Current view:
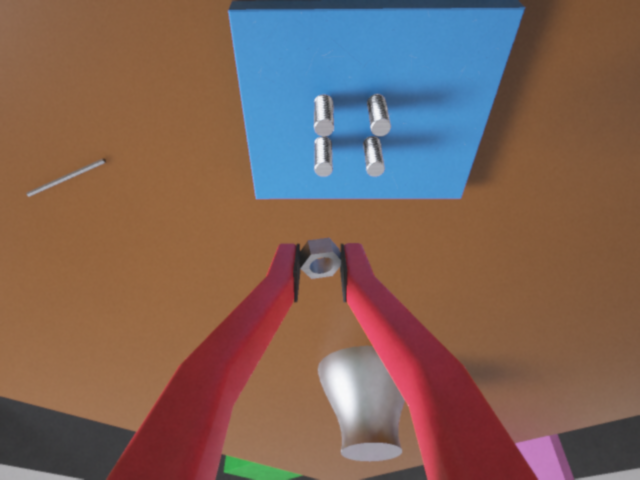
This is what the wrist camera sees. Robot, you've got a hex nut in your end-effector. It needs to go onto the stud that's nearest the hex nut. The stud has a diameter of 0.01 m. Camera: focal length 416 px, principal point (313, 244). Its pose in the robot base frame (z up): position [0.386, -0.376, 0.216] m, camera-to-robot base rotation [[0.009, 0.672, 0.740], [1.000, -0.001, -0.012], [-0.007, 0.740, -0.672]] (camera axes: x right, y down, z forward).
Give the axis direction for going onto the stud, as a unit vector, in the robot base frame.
[0.00, 0.00, -1.00]
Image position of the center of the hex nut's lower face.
(318, 250)
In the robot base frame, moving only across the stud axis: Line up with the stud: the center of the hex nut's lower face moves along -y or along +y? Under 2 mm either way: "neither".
+y
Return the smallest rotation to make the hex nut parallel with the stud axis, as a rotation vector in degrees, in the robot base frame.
[10, 0, 0]
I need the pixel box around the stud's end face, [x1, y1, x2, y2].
[314, 162, 332, 176]
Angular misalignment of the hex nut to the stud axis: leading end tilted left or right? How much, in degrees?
left, 10.2°
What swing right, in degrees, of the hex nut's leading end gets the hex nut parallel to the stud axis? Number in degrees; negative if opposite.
10.2
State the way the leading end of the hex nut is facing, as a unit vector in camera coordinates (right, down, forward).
[-0.17, -0.73, 0.66]
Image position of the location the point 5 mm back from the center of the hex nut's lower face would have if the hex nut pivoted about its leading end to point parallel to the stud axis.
(318, 259)
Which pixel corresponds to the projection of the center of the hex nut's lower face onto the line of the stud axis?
(324, 251)
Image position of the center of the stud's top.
(323, 169)
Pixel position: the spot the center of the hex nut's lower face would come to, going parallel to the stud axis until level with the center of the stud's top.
(318, 169)
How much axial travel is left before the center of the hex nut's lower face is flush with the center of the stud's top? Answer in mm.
58 mm
